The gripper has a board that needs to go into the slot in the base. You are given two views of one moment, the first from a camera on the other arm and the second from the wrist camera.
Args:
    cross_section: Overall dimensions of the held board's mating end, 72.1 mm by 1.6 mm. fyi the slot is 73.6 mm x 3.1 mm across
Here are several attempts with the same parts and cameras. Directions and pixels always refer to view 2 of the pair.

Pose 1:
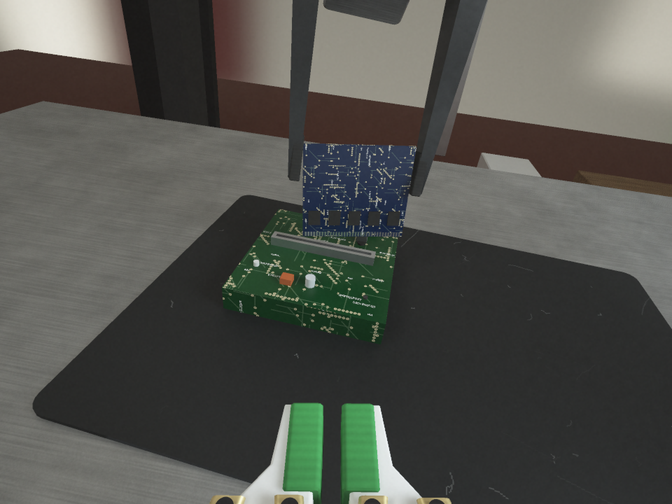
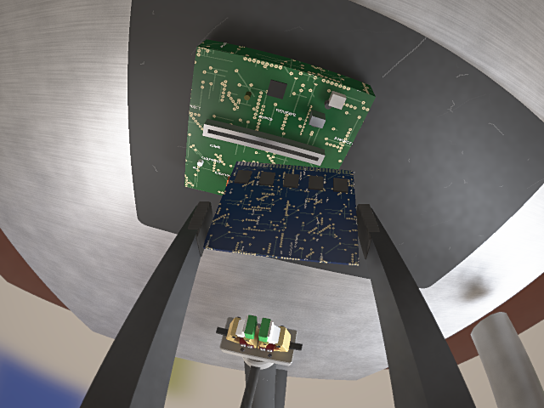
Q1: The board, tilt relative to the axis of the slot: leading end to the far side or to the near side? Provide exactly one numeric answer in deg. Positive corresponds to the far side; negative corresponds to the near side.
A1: 1

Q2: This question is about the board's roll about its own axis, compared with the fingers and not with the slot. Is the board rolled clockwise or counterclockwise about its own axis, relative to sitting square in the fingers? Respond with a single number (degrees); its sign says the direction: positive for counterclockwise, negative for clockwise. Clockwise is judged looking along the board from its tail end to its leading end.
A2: 0

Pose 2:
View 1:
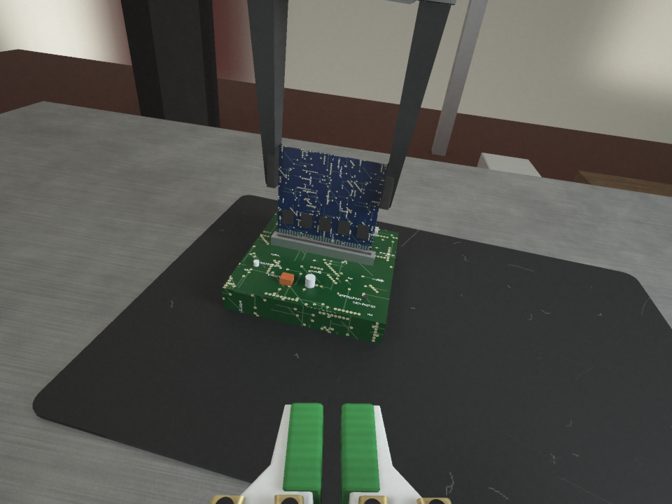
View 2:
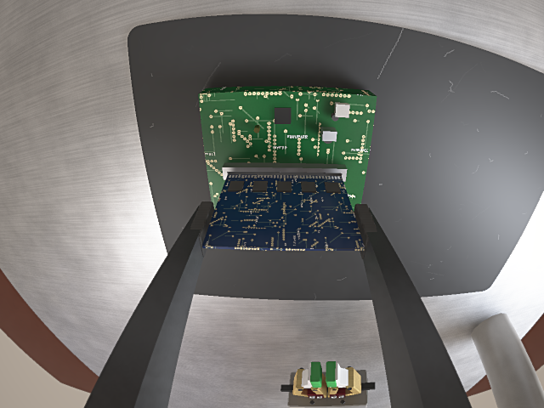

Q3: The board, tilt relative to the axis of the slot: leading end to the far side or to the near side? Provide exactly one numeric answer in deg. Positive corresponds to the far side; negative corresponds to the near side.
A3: 0

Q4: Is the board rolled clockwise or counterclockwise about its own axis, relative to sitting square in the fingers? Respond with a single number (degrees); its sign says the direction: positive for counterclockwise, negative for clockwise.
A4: 0
